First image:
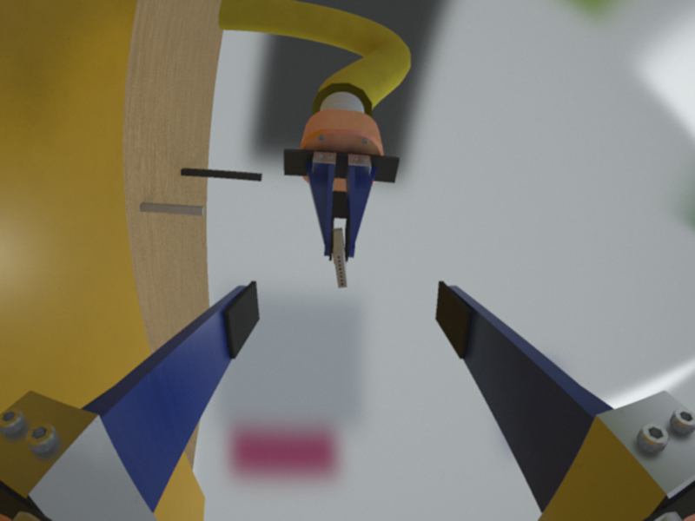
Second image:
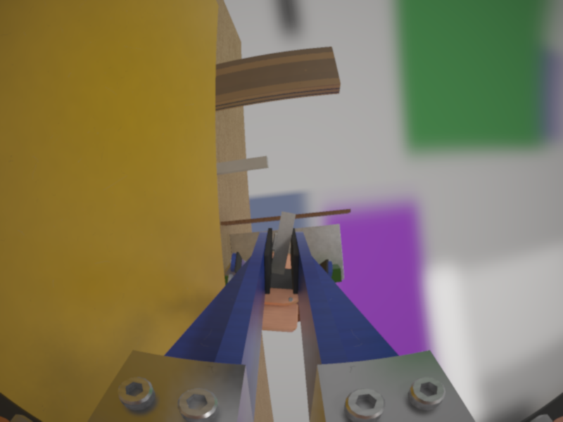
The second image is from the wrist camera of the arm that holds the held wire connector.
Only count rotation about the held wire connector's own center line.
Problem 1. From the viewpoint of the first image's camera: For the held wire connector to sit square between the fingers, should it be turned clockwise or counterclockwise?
clockwise
